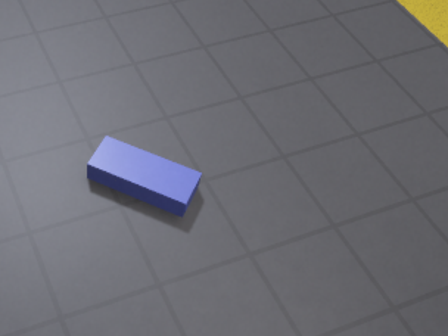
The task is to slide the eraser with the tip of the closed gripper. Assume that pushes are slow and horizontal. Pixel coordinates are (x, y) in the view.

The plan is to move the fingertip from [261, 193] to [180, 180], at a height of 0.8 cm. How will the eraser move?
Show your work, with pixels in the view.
In the view, it goes mostly left.
The center of mass is at [143, 175].
The push's line passes through the center of mass.
Pushing left, through the center of mass, slides it with almost no turn.
Answer: It slides along with almost no turn.
